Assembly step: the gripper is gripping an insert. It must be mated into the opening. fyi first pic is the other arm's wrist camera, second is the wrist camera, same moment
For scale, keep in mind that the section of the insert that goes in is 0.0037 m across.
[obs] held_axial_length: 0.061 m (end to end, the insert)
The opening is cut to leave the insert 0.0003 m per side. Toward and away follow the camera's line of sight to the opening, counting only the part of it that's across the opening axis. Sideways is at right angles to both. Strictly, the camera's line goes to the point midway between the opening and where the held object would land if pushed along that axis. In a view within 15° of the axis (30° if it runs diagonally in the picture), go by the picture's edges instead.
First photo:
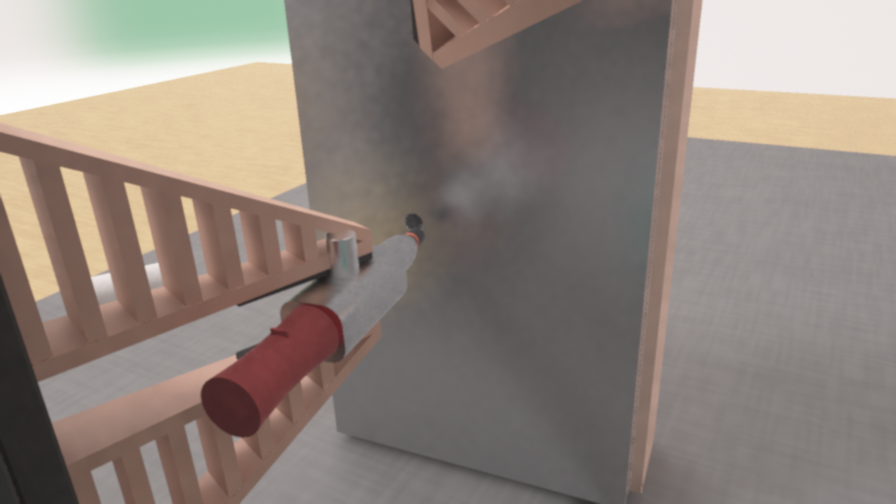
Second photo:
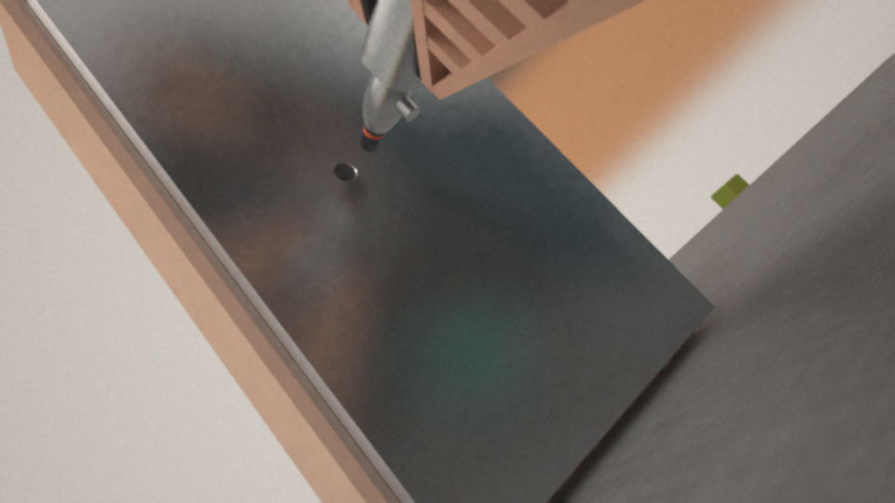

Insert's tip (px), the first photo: [417, 235]
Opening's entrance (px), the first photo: [413, 222]
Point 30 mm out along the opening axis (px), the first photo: [340, 280]
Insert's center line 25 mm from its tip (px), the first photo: [360, 287]
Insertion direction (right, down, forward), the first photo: [0.40, -0.38, 0.83]
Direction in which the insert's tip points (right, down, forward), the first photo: [0.36, -0.39, 0.85]
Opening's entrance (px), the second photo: [345, 171]
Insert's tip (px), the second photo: [368, 144]
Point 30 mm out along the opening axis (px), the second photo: [387, 36]
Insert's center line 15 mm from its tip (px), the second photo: [393, 79]
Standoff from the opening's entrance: 5.9 mm
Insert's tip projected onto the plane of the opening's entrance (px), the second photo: [361, 166]
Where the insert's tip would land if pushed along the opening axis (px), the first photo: [429, 225]
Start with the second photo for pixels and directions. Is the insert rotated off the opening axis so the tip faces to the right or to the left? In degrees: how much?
Left, 1°
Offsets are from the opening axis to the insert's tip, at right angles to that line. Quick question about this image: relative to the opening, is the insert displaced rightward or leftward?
It's displaced rightward.
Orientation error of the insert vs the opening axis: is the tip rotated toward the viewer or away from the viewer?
Toward
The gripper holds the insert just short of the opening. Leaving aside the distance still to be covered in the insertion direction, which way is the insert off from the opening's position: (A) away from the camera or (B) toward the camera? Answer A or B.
A
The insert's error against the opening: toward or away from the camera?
Away
